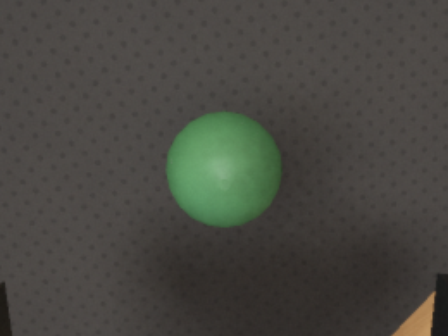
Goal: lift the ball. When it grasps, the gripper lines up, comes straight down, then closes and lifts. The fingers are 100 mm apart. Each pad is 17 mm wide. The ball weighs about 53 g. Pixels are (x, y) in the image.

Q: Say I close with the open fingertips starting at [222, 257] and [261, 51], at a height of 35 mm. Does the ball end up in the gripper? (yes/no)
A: yes
